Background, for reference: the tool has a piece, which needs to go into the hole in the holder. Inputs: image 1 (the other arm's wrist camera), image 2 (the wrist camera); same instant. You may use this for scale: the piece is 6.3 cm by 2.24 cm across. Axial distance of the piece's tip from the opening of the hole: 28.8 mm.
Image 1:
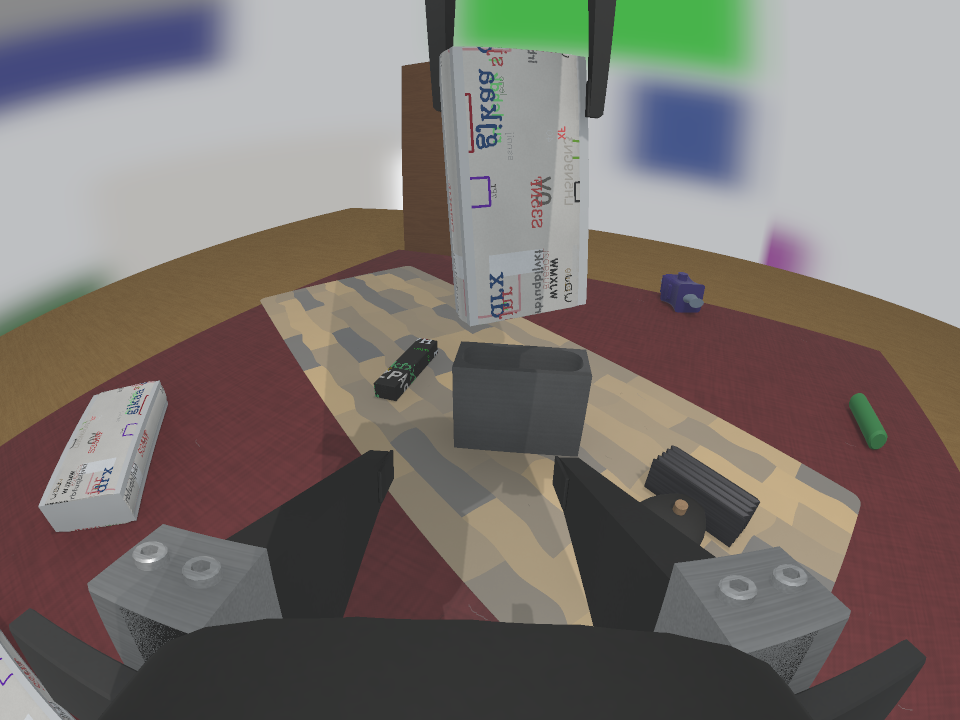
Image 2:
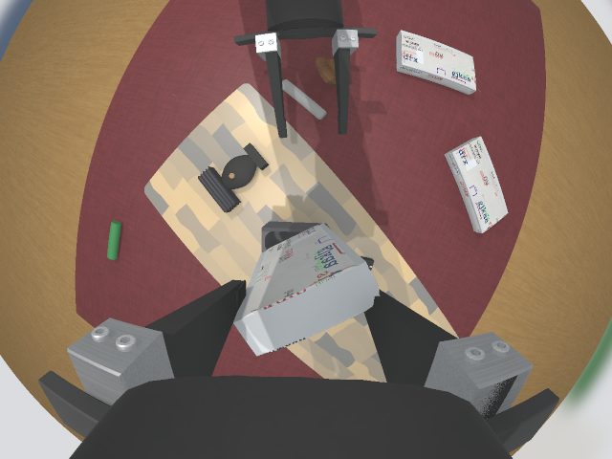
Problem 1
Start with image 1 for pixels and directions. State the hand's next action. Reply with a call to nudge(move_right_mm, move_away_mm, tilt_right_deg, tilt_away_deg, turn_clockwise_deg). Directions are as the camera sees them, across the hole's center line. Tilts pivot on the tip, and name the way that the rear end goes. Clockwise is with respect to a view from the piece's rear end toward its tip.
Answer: nudge(2.5, 1.9, 4, 0, 28)

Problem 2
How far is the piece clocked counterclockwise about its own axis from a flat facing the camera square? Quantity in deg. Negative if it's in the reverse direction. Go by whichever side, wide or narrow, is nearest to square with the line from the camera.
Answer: +25.9

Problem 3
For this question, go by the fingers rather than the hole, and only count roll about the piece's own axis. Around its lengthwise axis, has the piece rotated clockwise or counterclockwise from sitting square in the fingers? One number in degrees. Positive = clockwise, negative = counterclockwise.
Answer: -27.8

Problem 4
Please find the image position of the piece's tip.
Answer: [521, 307]

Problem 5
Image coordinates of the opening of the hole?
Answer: [523, 357]

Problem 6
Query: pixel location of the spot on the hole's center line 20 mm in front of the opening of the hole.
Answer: [525, 322]

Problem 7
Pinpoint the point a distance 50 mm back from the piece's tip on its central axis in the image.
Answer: [518, 206]

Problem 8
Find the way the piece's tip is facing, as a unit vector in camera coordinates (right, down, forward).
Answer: [0.05, 0.88, 0.47]

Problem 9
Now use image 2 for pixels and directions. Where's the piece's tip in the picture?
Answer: [297, 247]

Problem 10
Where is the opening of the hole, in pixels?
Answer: [295, 243]

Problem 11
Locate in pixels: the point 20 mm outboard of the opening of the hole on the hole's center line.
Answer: [295, 247]

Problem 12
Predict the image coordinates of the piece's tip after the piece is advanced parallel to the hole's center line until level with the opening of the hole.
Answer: [298, 241]

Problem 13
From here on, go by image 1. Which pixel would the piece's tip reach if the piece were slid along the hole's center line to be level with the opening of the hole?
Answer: [518, 359]

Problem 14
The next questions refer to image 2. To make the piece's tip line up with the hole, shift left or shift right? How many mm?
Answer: left, 2.6 mm

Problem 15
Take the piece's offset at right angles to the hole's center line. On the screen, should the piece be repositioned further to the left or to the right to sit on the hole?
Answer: It should be repositioned further to the left.
